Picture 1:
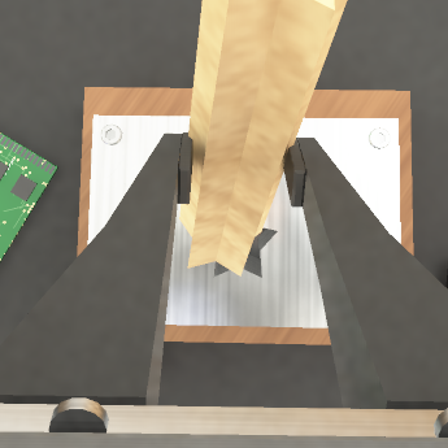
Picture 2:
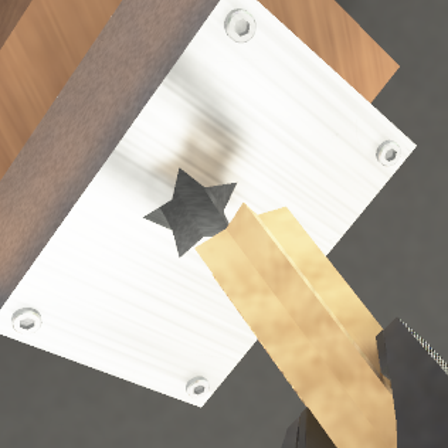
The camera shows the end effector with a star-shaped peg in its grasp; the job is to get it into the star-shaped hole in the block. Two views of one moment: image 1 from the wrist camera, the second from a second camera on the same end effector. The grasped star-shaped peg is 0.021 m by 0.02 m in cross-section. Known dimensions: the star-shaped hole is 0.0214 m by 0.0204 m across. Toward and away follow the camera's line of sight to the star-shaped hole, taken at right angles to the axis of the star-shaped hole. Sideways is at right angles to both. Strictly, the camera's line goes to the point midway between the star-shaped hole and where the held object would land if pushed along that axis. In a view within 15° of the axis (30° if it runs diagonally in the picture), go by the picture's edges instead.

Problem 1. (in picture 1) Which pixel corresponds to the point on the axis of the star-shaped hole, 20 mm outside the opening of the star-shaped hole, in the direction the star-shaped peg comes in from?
[237, 250]
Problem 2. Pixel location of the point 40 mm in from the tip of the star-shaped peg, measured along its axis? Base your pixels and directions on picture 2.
[358, 393]
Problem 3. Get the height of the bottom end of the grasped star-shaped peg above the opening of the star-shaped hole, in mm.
15.7 mm
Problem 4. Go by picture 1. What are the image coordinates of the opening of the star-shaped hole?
[238, 243]
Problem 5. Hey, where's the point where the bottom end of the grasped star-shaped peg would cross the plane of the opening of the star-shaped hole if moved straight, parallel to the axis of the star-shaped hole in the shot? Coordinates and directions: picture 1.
[221, 233]
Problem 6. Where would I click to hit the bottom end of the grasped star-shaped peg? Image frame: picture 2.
[240, 236]
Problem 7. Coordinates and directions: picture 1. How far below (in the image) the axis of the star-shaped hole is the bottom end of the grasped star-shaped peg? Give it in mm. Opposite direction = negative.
-2.6
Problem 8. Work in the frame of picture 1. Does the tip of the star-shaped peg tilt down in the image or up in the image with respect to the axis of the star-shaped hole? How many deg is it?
down, 26°
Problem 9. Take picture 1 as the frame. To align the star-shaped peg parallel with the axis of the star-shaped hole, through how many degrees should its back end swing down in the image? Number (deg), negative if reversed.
+26
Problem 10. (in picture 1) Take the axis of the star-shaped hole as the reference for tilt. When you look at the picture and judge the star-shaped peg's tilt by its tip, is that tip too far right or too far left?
The tip is too far left.
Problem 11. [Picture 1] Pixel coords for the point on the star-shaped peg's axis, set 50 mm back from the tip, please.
[243, 135]
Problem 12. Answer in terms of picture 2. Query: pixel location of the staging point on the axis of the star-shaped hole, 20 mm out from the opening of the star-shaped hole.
[223, 260]
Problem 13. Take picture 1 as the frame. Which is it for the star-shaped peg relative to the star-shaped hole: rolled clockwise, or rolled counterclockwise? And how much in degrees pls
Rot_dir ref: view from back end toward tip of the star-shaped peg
clockwise, 7°
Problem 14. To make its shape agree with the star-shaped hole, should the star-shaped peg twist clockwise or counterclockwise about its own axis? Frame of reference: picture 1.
counterclockwise
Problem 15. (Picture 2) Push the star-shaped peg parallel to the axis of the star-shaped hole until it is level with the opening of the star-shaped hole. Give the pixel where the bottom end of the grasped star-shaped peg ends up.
[217, 202]
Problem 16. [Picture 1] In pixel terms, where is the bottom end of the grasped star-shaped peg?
[218, 237]
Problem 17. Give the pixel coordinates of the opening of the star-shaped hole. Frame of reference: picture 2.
[195, 213]
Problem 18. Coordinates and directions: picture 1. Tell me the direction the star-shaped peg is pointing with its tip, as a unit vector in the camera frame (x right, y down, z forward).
[-0.11, 0.55, 0.83]
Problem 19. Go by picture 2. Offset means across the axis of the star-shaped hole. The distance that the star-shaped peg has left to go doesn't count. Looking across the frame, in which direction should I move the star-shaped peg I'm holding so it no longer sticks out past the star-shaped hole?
To the left.
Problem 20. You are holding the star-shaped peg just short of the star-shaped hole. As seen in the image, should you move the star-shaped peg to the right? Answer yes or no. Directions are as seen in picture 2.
No
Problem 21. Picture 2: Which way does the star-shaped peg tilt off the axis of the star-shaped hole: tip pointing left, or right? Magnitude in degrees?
left, 4°
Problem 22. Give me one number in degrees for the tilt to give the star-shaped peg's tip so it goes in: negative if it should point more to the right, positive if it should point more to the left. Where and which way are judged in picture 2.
-4°
